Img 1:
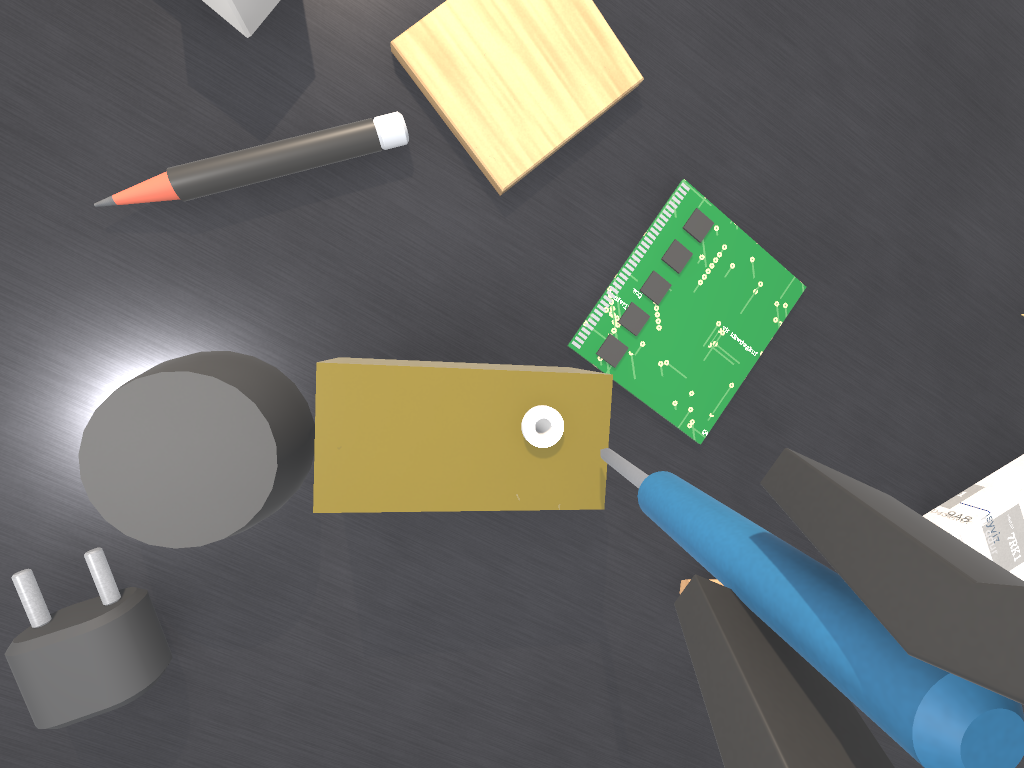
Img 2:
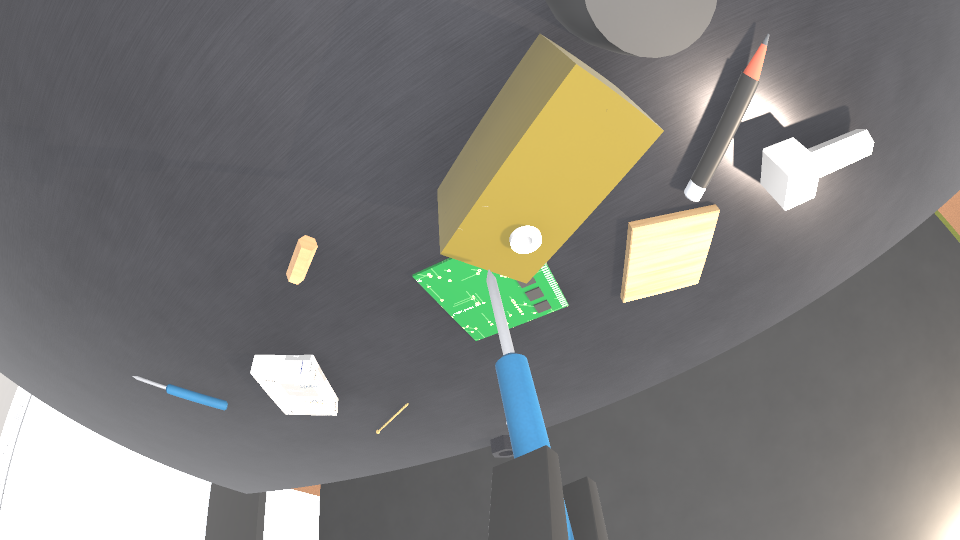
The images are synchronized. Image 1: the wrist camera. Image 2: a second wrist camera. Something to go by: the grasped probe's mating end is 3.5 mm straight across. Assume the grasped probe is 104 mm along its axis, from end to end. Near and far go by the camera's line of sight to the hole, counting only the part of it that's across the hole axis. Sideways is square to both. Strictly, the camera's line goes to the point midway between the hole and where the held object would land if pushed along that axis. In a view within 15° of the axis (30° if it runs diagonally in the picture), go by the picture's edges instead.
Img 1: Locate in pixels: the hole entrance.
x=543, y=427

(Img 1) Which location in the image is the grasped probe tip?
x=601, y=450

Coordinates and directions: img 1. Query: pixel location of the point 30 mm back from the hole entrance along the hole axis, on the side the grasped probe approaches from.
x=578, y=450

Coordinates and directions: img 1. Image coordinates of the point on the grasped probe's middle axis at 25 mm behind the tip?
x=632, y=473

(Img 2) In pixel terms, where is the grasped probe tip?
x=488, y=270

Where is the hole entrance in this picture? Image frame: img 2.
x=526, y=242

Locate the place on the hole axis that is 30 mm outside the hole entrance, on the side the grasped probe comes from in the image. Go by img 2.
x=544, y=308

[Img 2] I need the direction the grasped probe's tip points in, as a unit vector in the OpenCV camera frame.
[-0.14, -0.66, 0.73]

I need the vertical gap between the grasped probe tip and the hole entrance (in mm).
1.6

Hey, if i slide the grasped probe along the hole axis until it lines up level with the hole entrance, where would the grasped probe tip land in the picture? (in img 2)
x=488, y=266

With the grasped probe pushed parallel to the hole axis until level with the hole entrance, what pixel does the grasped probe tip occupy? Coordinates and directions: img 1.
x=599, y=449

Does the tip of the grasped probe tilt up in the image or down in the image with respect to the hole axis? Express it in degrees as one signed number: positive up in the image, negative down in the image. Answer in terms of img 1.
2

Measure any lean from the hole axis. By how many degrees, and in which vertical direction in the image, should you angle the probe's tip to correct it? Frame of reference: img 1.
2° down

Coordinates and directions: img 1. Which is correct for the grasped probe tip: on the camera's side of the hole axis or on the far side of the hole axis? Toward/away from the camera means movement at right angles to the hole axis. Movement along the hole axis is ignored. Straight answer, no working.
Far side

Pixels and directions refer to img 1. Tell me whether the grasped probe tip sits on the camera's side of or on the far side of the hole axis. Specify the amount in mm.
17.2 mm to the far side

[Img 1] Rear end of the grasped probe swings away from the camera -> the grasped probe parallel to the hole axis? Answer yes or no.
Yes
